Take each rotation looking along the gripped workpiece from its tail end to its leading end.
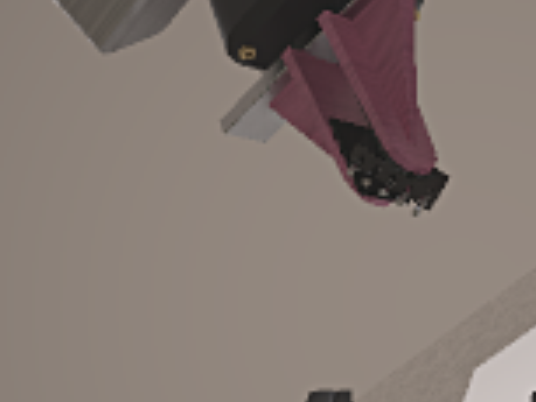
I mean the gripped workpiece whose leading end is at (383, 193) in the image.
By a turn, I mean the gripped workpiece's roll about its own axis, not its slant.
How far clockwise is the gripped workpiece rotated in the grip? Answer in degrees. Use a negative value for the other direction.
15

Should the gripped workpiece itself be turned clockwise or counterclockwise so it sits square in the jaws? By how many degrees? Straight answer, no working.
15° counterclockwise
